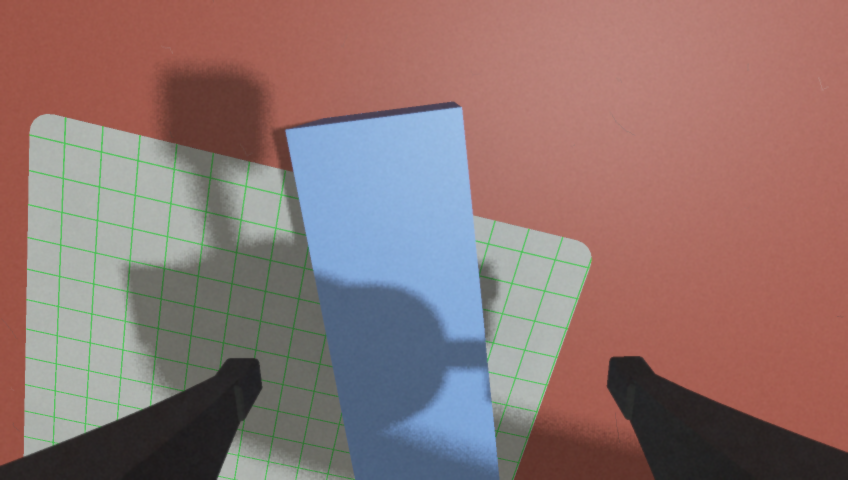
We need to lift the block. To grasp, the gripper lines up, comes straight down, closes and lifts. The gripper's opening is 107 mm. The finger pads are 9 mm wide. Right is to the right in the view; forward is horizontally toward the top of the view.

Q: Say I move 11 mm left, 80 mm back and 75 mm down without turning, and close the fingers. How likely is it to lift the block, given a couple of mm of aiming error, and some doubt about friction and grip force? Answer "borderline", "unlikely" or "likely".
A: borderline

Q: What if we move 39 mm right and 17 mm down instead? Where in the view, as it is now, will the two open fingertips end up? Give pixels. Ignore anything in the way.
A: (391, 348) and (707, 347)

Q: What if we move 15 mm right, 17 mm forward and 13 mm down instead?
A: (315, 307) and (646, 305)
